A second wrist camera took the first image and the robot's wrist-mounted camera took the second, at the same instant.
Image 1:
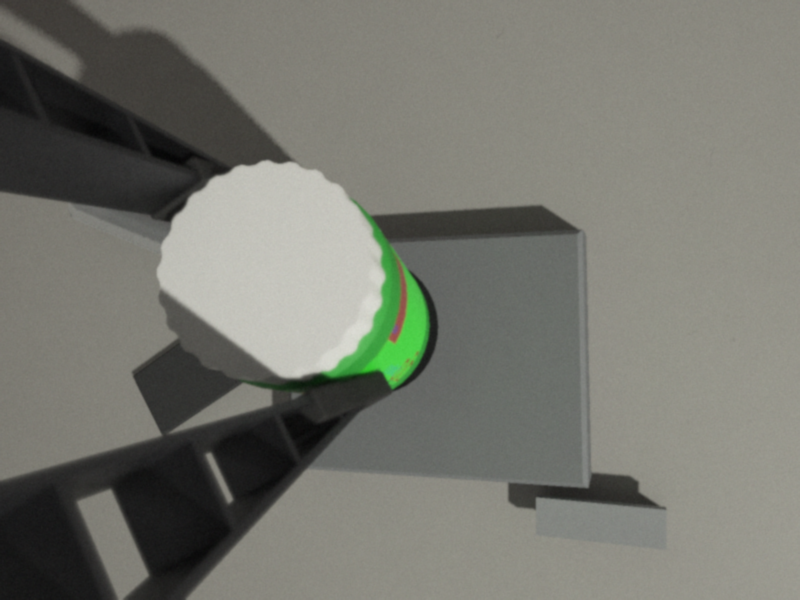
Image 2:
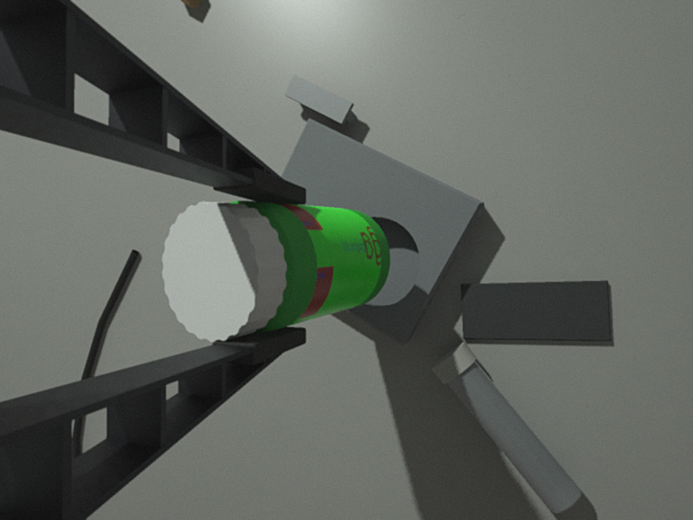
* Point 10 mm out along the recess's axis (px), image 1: [361, 327]
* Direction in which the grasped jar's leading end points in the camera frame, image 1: [0.15, 0.18, 0.97]

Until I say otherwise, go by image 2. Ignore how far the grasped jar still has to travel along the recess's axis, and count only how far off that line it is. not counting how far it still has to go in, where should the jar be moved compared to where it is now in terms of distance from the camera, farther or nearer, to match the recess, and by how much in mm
nearer, 5.1 mm

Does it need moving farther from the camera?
No.
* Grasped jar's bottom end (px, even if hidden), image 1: [357, 326]

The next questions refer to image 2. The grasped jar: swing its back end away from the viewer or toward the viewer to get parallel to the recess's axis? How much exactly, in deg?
Toward, 13.0°

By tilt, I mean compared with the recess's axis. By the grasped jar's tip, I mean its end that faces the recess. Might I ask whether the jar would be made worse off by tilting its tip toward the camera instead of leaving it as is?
Yes
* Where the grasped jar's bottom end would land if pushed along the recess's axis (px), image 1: [387, 323]
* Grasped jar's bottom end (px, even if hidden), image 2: [348, 258]
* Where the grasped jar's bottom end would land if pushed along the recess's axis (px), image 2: [364, 259]
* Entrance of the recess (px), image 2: [374, 262]
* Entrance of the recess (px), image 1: [372, 326]

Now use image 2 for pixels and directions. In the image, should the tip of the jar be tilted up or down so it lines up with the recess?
down
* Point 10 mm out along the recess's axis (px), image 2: [369, 262]
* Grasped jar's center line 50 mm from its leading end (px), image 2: [275, 265]

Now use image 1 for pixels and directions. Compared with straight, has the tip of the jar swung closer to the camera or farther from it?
farther

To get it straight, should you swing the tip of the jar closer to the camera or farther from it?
closer
